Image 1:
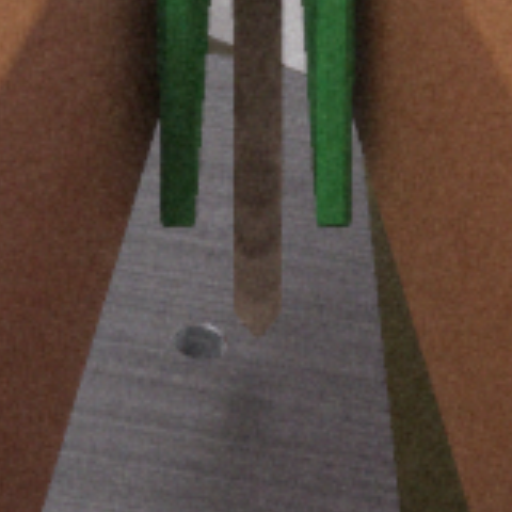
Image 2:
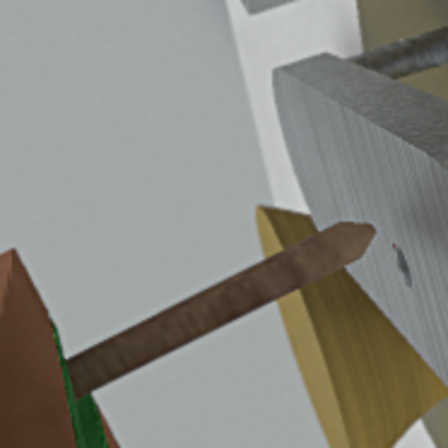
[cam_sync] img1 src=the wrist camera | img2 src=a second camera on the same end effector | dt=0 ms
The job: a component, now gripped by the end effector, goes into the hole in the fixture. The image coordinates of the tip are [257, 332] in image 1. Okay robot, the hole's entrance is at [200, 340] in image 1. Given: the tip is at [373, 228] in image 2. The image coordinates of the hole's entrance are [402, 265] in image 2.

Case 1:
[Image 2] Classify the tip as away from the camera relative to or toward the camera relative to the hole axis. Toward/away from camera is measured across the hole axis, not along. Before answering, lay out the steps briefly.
Image 2: tip at [373, 228], hole at [402, 265]
Image 1: tip at [257, 332], hole at [200, 340]
Let g be the gap along the axis, d the offset away from image 2's camera, and s the offset downward in image 2
s ≈ -4.2 mm
In image 2 it looks 1.3 mm out along the axis: 0.98 g + 0.19 d = 1.3
In image 1 it looks 4.6 mm across the axis (right is positive): -0.38 d - 0.93 s = 4.6
Solving: g = 1.7 mm, d = -1.8 mm
Final answer: toward

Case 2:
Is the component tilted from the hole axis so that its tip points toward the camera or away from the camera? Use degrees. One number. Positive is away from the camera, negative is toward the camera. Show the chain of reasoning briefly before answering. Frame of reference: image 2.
If it were straight, the component would be seen about 80° from end-on
It's seen about 77° from end-on
Its tail end leans 80 - 77 = 3° toward the camera, so its tip points away from the camera
Final answer: 3

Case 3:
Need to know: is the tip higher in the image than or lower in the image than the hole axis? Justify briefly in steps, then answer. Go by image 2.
Tip at [373, 228], hole at [402, 265]
Gap along the axis ≈ 1.8 mm
Pushed straight in, it lands at [391, 223]
Its miss has a component of 43.8 px up in the image
Scale that way ≈ 10.41 px/mm
Offset = 43.8 / 10.41 = 4.2 mm
Final answer: higher
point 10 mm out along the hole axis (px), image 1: [218, 225]
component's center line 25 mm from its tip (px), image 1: [257, 51]
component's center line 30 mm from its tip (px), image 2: [98, 365]
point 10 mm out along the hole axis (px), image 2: [302, 294]
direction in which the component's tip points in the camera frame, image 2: [0.89, -0.46, -0.06]
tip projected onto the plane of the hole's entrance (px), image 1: [254, 353]
